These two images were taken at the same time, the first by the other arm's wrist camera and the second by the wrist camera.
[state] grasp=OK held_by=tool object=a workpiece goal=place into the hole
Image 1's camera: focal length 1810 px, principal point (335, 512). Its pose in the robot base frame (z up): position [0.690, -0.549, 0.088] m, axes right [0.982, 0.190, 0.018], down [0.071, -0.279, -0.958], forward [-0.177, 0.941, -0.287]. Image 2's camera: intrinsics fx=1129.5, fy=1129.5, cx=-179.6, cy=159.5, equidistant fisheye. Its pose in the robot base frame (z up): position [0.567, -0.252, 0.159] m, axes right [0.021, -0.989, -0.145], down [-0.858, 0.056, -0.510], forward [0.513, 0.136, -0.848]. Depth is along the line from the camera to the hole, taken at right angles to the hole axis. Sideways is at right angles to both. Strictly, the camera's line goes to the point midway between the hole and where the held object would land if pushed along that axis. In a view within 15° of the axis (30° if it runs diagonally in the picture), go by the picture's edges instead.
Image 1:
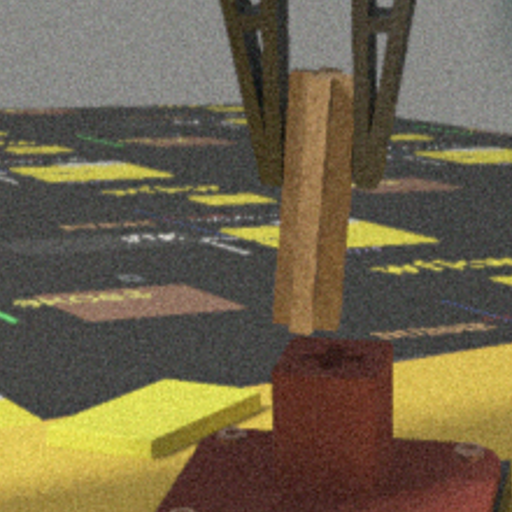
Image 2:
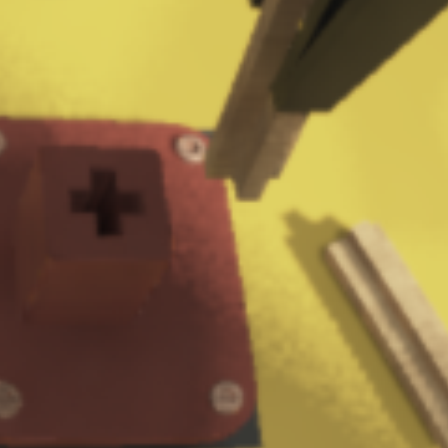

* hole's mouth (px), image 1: (332, 356)
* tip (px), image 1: (306, 324)
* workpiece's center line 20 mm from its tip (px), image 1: (316, 194)
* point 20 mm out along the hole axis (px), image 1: (331, 236)
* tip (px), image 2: (240, 169)
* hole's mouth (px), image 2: (106, 201)
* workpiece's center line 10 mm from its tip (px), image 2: (262, 119)
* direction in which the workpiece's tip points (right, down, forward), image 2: [0.03, 0.59, 0.81]
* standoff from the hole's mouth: 10.8 mm
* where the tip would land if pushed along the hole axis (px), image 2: (213, 210)
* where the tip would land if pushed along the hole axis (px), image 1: (307, 390)
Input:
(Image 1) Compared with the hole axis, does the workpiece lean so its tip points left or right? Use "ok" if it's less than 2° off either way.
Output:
left
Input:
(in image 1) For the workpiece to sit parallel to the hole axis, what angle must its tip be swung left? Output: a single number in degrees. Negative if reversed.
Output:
-6
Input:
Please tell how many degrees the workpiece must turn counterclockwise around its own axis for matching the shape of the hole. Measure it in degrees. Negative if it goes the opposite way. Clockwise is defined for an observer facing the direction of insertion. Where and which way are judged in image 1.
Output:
0
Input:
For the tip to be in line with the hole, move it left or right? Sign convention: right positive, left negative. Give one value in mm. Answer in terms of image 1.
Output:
+4.0
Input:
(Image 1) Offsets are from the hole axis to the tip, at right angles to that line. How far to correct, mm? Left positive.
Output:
-4.0 mm
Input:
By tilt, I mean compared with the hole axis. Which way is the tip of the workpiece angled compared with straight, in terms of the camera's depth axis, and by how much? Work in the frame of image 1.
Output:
Toward the camera, 2°
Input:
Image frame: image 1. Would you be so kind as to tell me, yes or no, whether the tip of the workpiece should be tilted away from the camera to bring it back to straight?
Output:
Yes
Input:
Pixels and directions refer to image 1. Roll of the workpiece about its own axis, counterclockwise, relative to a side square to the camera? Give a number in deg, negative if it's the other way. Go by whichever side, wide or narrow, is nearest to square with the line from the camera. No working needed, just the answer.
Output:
-10
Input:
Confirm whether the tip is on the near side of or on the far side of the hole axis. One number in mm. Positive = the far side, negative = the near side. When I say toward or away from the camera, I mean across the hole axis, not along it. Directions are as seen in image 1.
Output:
-14.3
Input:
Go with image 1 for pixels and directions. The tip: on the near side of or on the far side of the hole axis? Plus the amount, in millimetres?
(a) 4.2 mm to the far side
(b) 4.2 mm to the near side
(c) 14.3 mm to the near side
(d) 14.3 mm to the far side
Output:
c
